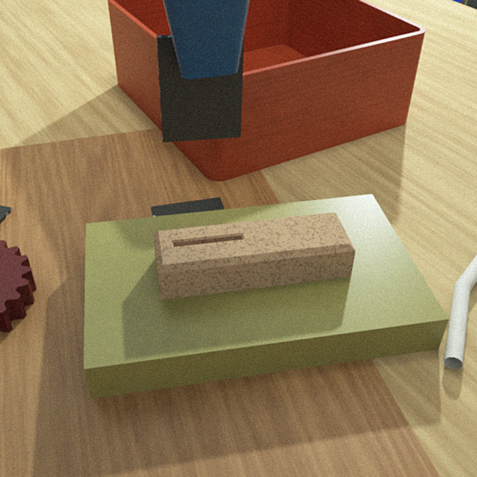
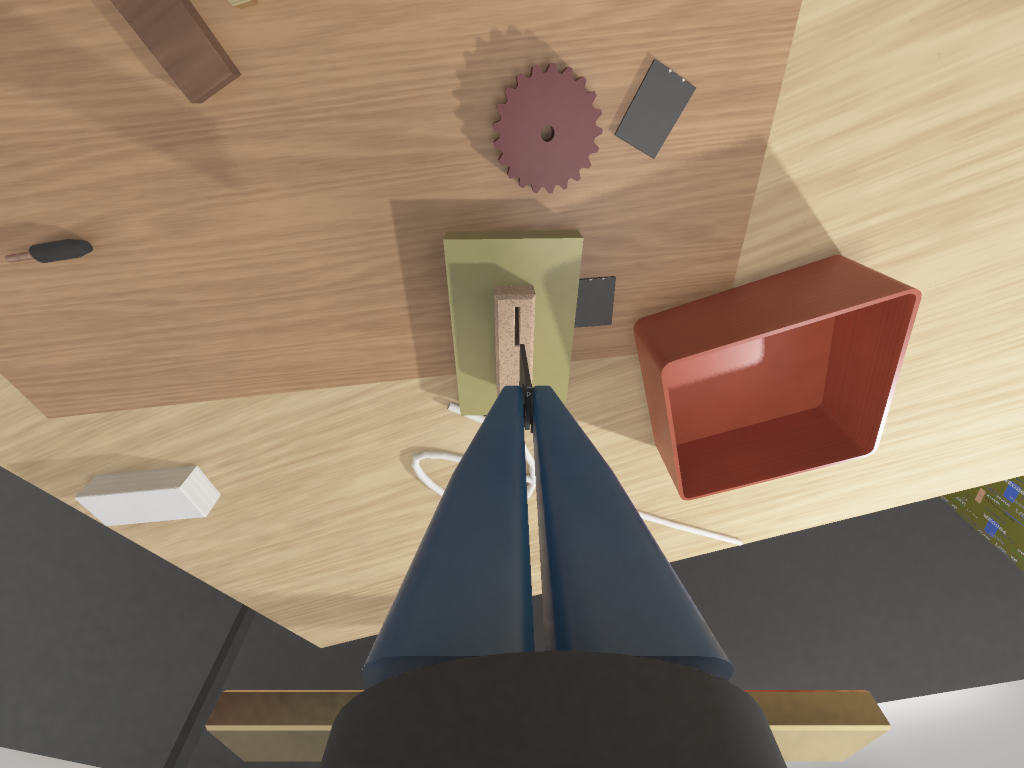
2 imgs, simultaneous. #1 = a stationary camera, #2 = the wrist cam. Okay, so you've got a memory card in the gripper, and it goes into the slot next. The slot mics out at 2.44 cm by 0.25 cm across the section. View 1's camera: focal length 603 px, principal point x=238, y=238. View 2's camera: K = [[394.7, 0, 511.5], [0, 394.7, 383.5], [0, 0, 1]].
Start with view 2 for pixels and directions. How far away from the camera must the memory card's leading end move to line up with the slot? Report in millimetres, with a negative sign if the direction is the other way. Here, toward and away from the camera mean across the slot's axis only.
+1.1
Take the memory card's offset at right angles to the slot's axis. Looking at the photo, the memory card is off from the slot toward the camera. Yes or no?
Yes
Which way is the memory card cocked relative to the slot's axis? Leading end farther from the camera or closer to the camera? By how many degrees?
Closer, 1°
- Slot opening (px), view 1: x=207, y=239
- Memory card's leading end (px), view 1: x=201, y=138
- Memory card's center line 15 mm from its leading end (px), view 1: x=201, y=92
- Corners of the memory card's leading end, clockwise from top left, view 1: x=162, y=139, x=239, y=134, x=240, y=137, x=162, y=142
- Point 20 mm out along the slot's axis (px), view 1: x=206, y=192
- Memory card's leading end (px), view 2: x=521, y=365
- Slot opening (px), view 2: x=517, y=327
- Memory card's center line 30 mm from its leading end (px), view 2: x=527, y=406
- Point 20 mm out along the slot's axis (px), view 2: x=519, y=345
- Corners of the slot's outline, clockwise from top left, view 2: x=514, y=307, x=519, y=307, x=518, y=346, x=514, y=346
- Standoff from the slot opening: 40.5 mm
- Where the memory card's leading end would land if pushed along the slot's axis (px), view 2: x=516, y=325
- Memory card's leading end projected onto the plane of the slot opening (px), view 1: x=205, y=240
